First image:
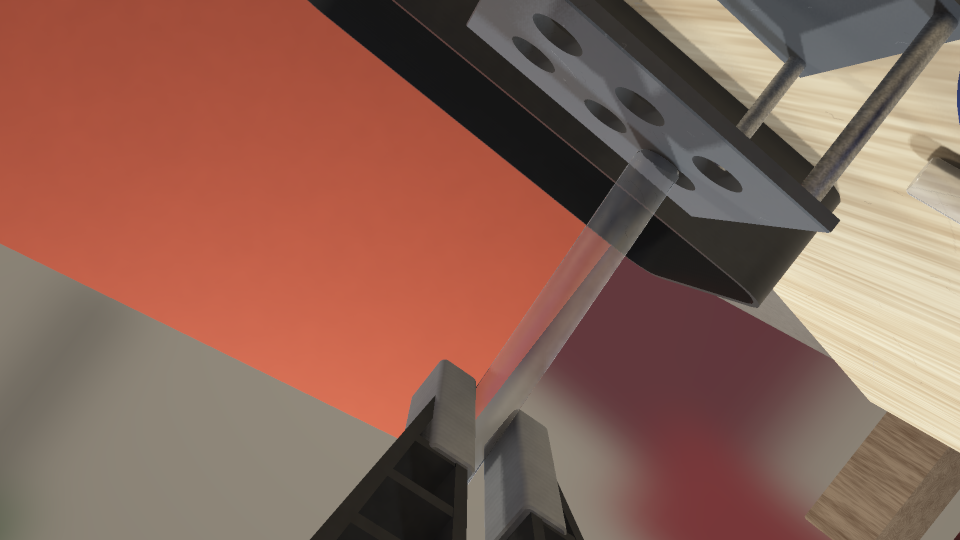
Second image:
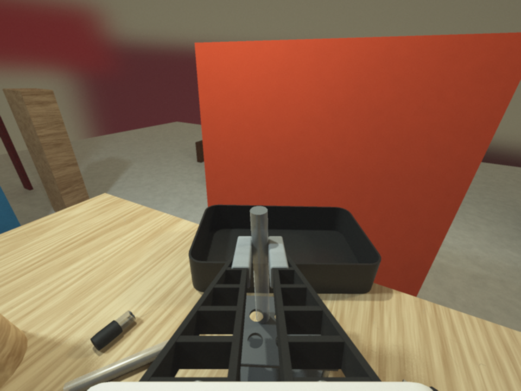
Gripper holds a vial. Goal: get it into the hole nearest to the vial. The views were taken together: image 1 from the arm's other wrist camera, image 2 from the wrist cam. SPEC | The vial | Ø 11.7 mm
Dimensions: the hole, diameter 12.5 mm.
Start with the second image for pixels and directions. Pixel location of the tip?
[262, 317]
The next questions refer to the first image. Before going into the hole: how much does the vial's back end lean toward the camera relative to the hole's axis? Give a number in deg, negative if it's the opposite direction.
-1
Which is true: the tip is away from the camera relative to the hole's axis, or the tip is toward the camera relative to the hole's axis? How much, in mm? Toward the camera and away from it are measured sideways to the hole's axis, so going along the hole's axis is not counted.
toward, 4 mm
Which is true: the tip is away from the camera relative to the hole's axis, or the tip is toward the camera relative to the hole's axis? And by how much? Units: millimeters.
toward, 4 mm
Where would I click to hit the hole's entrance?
[673, 174]
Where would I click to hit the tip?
[659, 161]
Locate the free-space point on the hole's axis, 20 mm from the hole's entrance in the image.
[623, 239]
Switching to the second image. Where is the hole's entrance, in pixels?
[256, 315]
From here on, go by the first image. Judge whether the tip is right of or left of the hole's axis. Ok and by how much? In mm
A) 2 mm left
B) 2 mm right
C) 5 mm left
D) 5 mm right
C
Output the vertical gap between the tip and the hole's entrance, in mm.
0 mm
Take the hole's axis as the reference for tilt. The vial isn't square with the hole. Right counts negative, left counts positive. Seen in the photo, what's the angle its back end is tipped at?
-3°
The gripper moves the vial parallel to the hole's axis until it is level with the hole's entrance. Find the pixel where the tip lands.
[660, 160]
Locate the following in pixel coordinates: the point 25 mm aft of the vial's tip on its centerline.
[600, 248]
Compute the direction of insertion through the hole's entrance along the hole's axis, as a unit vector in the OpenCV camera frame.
[0.61, -0.79, -0.02]
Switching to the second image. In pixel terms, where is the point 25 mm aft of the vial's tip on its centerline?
[262, 297]
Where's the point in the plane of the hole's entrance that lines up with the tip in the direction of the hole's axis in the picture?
[262, 318]
